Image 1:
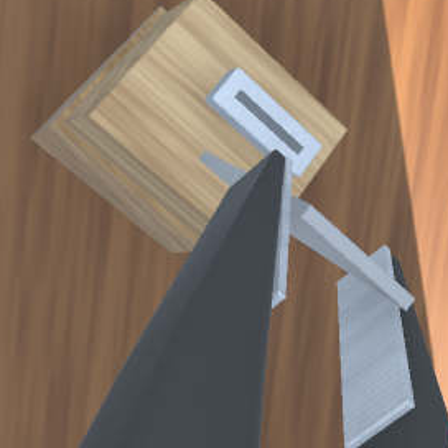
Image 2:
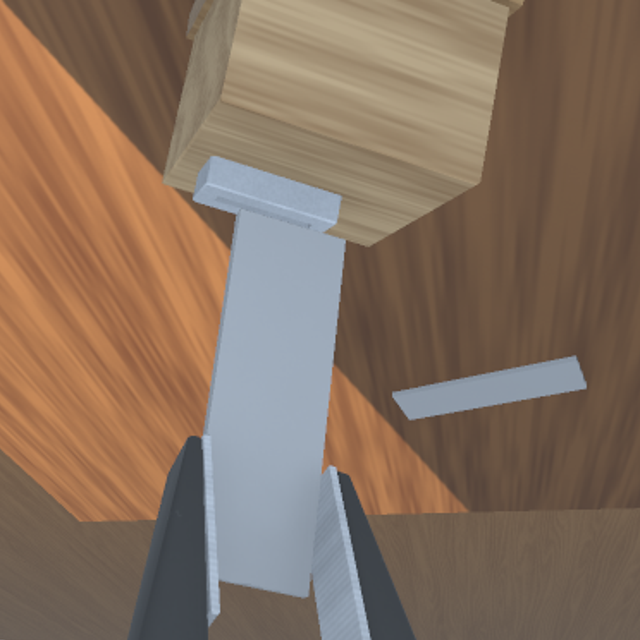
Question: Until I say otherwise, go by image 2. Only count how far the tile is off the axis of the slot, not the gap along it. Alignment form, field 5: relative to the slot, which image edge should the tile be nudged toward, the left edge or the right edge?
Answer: Left edge
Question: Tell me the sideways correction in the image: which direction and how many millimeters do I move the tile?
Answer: Left, 6.0 mm
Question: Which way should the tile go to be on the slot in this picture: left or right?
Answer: left
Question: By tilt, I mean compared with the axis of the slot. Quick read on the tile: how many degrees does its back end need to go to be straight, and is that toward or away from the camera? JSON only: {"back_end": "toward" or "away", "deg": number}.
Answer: {"back_end": "away", "deg": 8.5}
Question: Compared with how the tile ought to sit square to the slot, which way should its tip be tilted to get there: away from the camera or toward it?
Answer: Toward it
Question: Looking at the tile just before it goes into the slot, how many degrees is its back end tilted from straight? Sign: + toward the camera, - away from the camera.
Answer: +8.5°
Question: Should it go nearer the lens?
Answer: No
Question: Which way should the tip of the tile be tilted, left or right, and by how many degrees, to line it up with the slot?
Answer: Right, 3.3 degrees
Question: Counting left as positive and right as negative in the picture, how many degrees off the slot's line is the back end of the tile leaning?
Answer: -3.3°
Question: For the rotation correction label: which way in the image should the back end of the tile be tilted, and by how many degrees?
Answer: Left, 3.3°
